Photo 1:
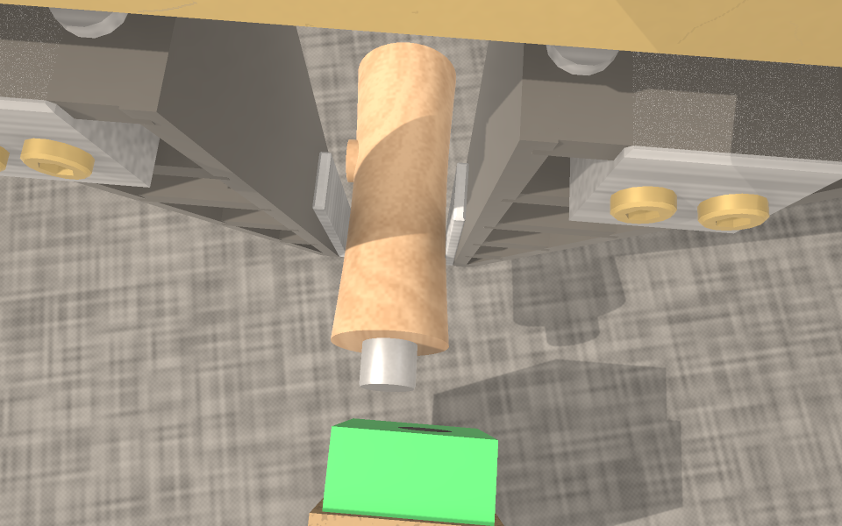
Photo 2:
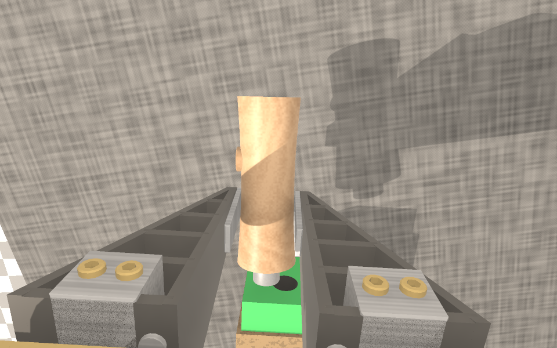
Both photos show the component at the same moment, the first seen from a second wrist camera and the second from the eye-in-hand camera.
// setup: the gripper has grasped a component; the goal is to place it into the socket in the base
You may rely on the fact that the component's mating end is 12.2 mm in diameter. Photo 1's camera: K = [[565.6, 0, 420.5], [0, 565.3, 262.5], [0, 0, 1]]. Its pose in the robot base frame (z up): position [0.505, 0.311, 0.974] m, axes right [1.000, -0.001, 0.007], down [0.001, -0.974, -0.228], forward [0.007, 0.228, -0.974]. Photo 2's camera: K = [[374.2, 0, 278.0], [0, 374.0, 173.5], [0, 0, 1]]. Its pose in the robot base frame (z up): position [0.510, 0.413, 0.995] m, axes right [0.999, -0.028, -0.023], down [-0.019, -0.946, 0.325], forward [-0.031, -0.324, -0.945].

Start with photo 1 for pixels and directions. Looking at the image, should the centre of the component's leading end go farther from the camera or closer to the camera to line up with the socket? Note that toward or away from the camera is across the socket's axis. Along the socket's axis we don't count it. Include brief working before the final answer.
Photo 1: leading end at [387, 388], socket at [425, 429]
Photo 2: leading end at [266, 279], socket at [285, 283]
Let g be the gap along the axis, d the offset away from photo 1's camera, and s the offset to the right in photo 1
s ≈ -9.2 mm
In photo 1 it looks 7.9 mm out along the axis: 1.0 g + 0.06 d = 7.9
In photo 2 it looks 0.7 mm out along the axis: 0.82 g + 0.58 d + 0.03 s = 0.7
Solving: g = 8.5 mm, d = -10.4 mm
Final answer: farther
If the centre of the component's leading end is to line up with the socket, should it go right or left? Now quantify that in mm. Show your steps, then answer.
Leading end at [387, 388], socket at [425, 429]
Gap along the axis ≈ 8.5 mm
Pushed straight in, it lands at [383, 428]
Its miss has a component of 41.5 px left
Scale that way ≈ 4.52 px/mm
Offset = 41.5 / 4.52 = 9.2 mm
Final answer: 9.2 mm right
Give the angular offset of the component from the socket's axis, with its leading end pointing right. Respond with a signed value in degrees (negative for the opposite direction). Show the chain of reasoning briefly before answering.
Leading end at [387, 388]
50 mm back along its center line: [400, 182]
If it were straight, that would be at [407, 171]
The difference has a component of 6.6 px left
At about 4.15 px/mm, that's 6.6 / 4.15 = 1.6 mm
Its rear end leans asin(1.6 / 50) = 2° that way, so its leading end points right
Final answer: 2
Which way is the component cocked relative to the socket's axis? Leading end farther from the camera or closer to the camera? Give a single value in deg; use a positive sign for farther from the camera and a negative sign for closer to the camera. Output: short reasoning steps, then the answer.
Leading end at [387, 388]
50 mm back along its center line: [400, 182]
If it were straight, that would be at [407, 171]
The difference has a component of 10.1 px farther from the camera
At about 1.55 px/mm, that's 10.1 / 1.55 = 6.5 mm
Its rear end leans asin(6.5 / 50) = 7° that way, so its leading end points closer to the camera
Final answer: -7
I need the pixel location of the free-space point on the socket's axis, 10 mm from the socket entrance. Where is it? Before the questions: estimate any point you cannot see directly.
[428, 385]
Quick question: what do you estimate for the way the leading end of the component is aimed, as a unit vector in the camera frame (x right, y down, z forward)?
[-0.04, 0.93, -0.35]
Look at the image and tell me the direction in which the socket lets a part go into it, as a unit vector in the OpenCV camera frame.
[-0.08, 0.97, -0.23]
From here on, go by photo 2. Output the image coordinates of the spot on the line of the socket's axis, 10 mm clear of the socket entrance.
[286, 265]
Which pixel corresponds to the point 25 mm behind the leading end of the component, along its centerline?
[267, 227]
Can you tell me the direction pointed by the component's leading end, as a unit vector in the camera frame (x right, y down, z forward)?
[-0.02, 0.98, 0.20]
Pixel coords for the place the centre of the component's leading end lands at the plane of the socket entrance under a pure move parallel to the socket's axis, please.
[265, 295]
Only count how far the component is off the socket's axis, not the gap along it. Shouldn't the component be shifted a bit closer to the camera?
No
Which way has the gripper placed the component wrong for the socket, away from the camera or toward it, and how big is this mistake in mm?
Toward the camera, 10.6 mm.
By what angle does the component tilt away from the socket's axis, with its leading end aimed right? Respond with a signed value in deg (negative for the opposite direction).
2
